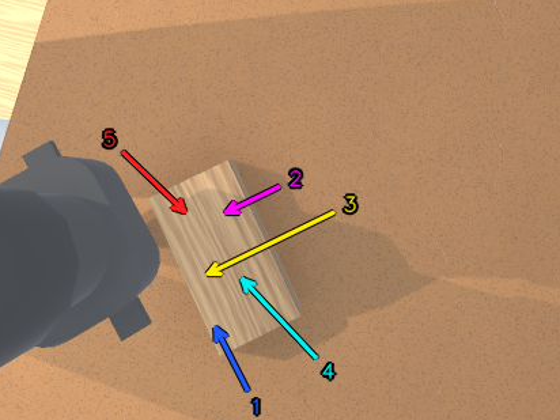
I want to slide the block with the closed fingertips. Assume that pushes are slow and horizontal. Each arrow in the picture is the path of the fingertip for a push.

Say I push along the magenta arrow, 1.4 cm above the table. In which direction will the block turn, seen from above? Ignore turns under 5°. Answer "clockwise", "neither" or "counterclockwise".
counterclockwise

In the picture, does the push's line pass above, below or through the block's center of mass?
Above it

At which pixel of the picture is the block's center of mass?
(226, 253)

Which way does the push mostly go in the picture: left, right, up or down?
left

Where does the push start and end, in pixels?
From (278, 186) to (226, 212)
